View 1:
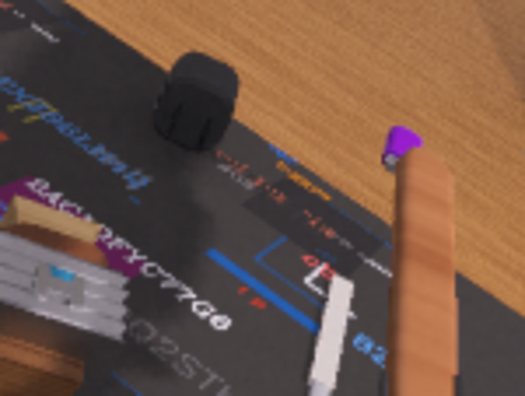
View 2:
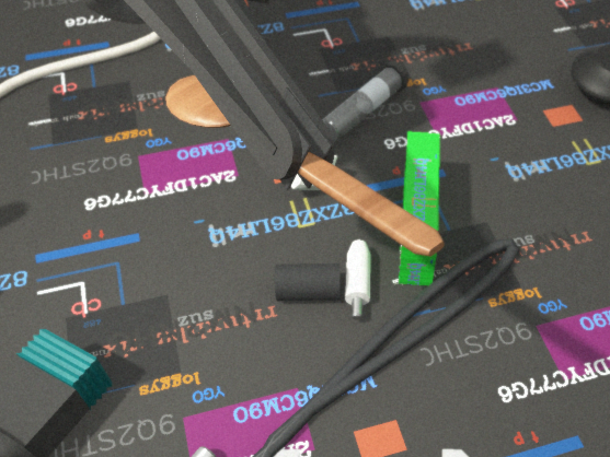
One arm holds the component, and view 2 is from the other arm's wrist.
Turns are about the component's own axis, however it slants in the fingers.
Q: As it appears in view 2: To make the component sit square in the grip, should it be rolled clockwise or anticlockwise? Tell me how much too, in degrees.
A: 28° clockwise

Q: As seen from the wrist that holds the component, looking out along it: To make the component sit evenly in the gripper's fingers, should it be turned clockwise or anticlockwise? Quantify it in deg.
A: 28° anticlockwise
